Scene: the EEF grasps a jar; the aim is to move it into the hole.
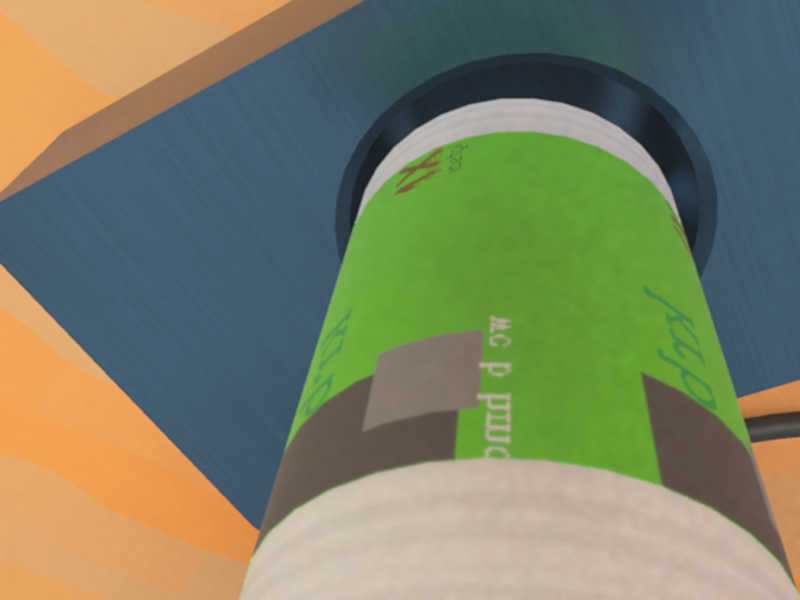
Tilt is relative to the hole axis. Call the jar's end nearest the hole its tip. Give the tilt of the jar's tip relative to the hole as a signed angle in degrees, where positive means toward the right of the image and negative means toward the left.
+1.9°

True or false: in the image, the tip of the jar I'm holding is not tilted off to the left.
True

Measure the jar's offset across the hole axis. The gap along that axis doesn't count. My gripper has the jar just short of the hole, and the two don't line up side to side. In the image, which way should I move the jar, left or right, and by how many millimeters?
Right, 1.2 mm

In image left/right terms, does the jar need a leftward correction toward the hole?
No
